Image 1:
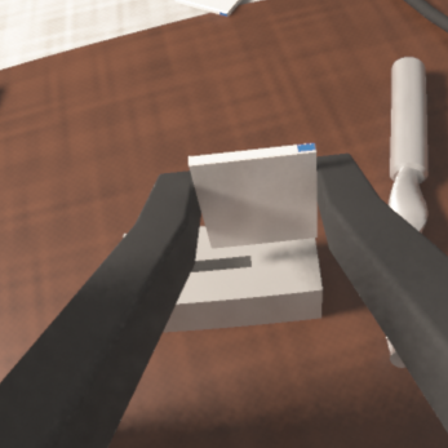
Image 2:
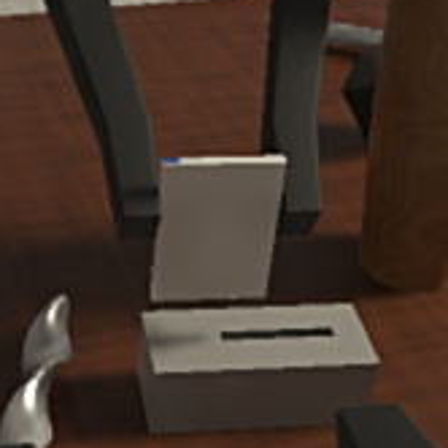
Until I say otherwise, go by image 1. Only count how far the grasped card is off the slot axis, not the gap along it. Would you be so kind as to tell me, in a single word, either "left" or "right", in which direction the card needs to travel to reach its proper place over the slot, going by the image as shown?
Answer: left
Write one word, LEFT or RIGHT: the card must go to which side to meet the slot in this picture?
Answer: LEFT
